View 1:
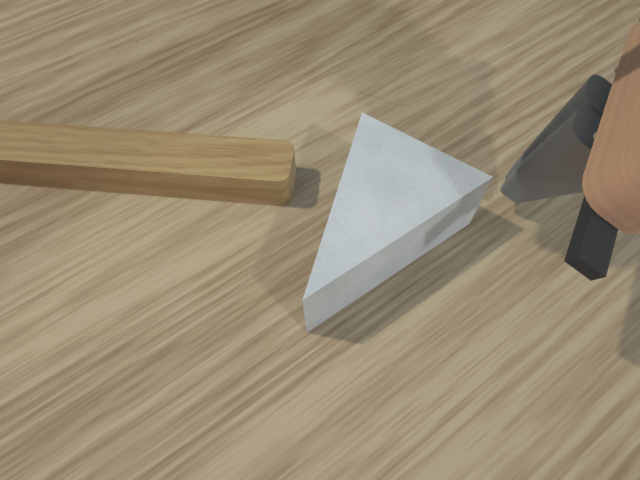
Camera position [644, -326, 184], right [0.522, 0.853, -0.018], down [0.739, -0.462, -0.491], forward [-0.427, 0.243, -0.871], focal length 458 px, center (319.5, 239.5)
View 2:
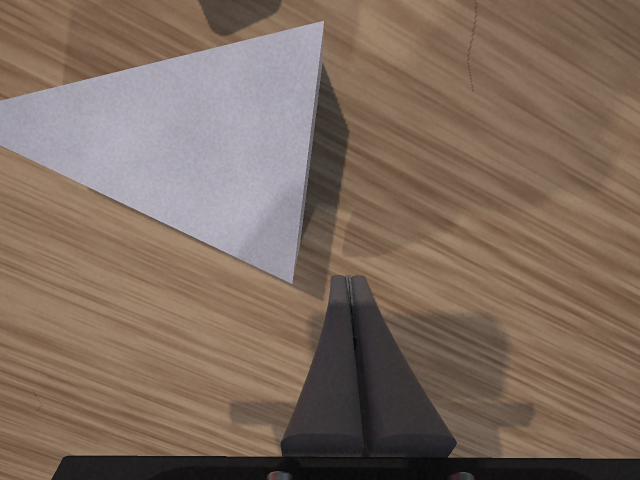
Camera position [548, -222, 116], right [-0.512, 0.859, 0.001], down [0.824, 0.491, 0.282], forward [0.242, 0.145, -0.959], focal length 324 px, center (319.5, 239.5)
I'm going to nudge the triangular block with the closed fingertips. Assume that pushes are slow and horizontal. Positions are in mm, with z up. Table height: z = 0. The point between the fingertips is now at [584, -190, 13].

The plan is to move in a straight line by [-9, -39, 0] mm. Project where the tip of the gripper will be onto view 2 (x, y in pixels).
[259, 206]

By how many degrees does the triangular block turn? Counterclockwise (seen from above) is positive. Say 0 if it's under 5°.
-9

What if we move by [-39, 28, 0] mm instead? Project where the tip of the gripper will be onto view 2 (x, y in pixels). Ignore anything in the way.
[481, 232]
